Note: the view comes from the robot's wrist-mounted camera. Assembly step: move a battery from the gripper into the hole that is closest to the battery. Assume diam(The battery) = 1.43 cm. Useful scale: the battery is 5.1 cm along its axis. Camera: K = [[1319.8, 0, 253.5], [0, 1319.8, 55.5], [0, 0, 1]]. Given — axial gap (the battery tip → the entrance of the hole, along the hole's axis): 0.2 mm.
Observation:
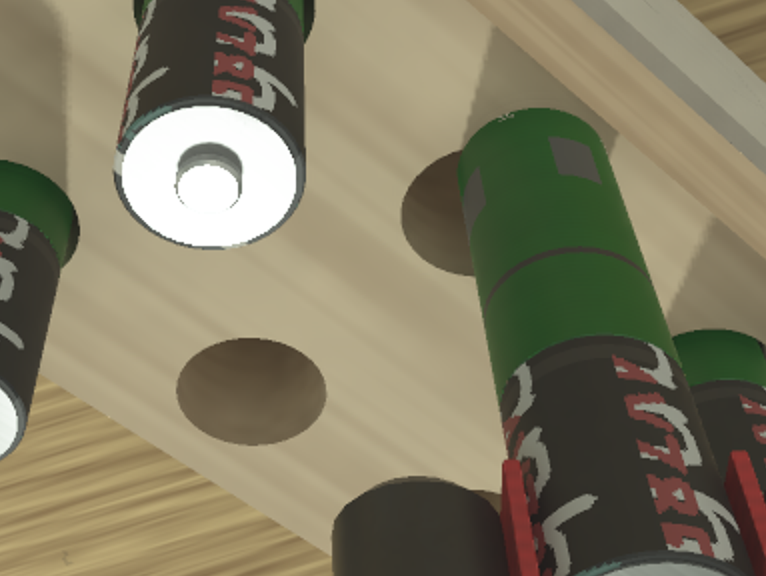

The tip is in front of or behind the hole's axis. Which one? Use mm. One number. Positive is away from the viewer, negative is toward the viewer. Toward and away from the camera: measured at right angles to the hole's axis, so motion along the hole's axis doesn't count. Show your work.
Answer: Tip at [531, 167], hole at [484, 213]
Gap along the axis ≈ 0.2 mm
Pushed straight in, it lands at [530, 166]
Its miss has a component of 37.0 px toward the viewer
Scale that way ≈ 8.08 px/mm
Offset = 37.0 / 8.08 = 4.6 mm
So: -4.6
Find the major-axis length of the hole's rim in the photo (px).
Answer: 168
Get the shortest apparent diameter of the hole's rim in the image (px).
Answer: 130
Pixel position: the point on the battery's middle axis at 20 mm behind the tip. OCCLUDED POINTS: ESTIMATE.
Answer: [568, 308]
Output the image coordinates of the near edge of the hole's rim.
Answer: [468, 147]
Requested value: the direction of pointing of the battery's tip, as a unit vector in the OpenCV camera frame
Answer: [0.02, -0.52, 0.85]
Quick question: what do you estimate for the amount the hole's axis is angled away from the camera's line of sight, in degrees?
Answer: 39
